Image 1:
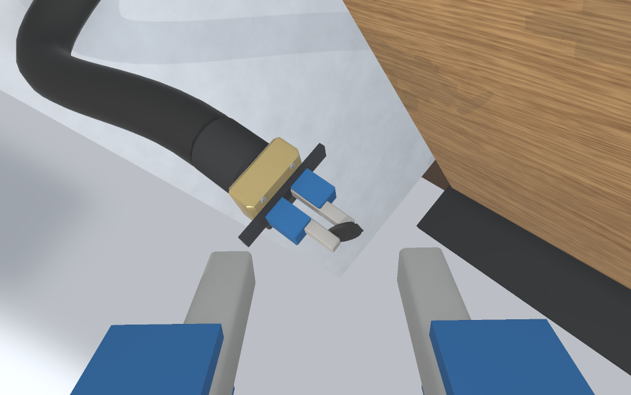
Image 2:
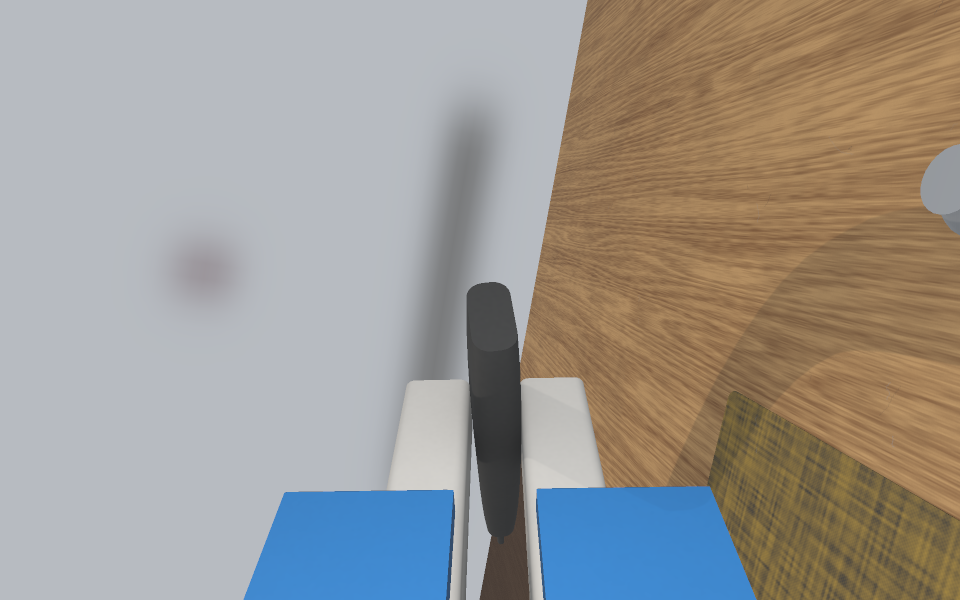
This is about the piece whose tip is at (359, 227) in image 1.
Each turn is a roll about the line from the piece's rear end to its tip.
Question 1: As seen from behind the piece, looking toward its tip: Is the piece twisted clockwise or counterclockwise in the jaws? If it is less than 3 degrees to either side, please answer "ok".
Counterclockwise

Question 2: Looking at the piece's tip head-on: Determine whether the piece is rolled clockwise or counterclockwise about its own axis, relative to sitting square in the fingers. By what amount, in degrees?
6 degrees clockwise
